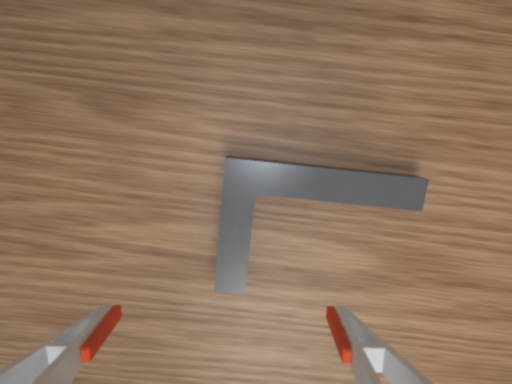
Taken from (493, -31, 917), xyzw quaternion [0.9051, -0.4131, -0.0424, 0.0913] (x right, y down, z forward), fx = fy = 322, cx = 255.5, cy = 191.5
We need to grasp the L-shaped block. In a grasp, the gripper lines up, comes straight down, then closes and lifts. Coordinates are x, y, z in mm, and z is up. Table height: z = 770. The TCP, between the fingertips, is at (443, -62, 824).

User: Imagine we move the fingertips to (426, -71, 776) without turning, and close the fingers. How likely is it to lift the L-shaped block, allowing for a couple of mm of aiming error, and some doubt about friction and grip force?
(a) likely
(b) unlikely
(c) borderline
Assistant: c
